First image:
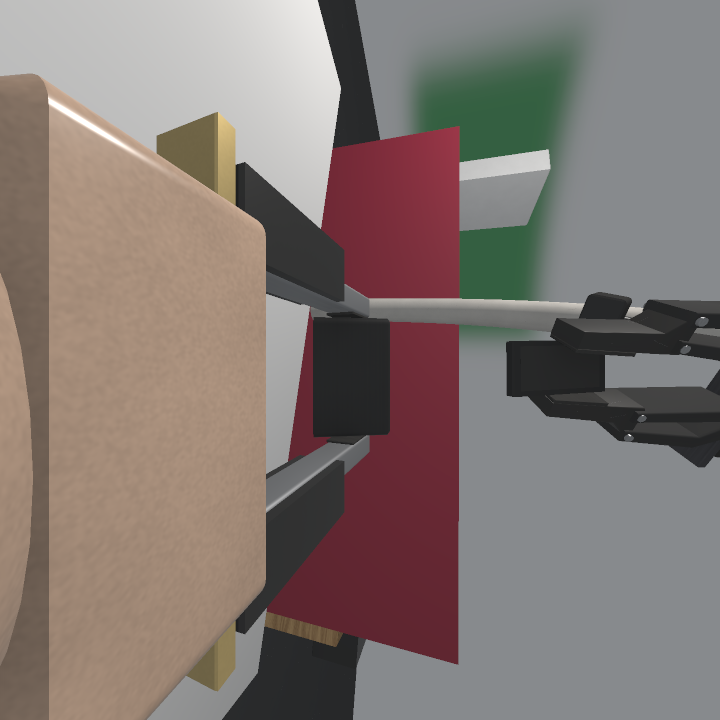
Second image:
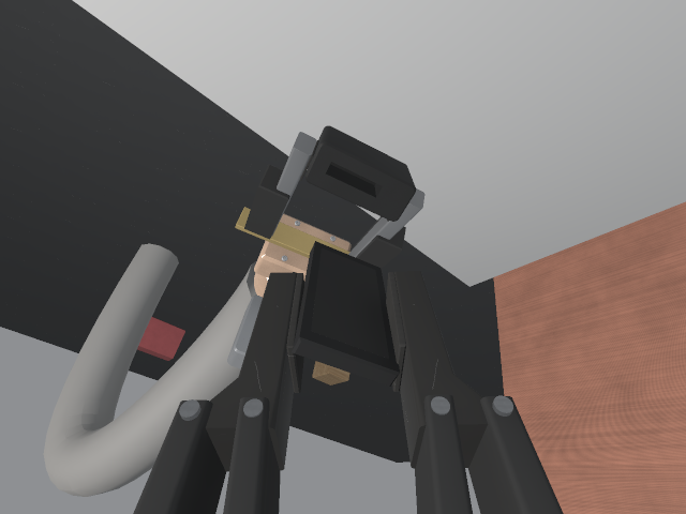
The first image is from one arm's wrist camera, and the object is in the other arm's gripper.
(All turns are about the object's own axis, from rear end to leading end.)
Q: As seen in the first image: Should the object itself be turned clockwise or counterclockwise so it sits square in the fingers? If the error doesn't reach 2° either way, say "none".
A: Clockwise
